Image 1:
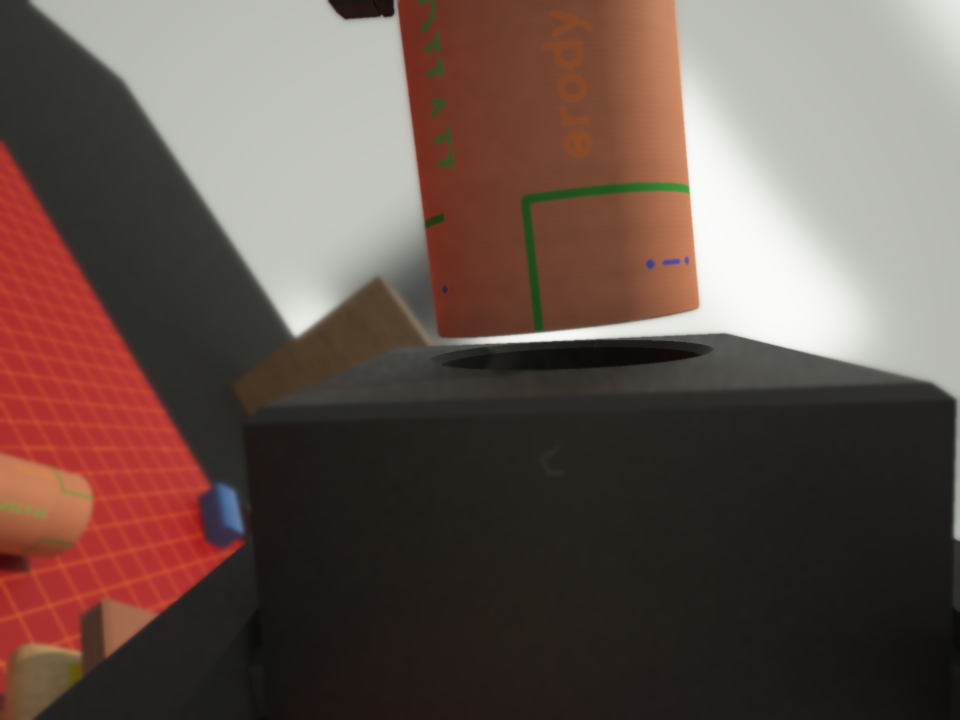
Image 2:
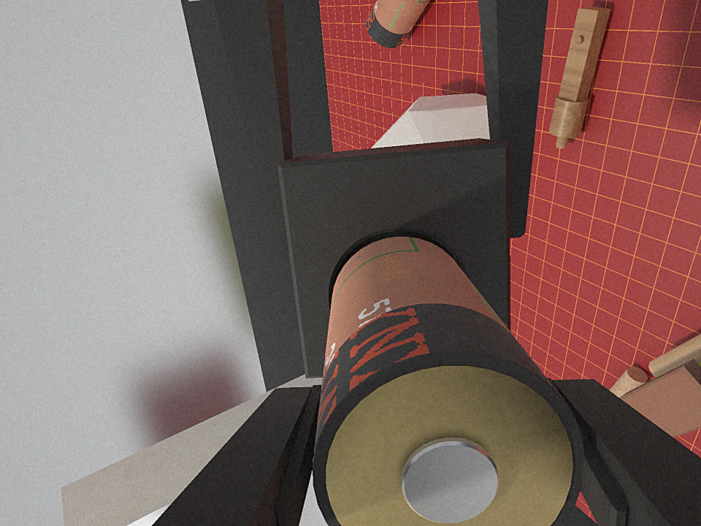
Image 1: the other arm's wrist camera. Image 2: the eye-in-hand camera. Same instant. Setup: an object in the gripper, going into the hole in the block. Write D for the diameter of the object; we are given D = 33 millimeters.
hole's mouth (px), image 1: [567, 352]
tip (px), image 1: [565, 322]
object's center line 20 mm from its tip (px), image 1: [549, 164]
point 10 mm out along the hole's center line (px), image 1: [564, 274]
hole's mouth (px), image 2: [399, 297]
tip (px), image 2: [399, 302]
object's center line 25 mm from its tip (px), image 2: [412, 347]
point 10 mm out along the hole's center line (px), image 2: [400, 312]
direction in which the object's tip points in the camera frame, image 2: [0.00, -0.27, 0.96]
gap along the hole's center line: 3.8 mm
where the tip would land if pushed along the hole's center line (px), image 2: [399, 297]
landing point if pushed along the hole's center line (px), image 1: [566, 352]
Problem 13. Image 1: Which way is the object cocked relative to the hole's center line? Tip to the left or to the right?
right
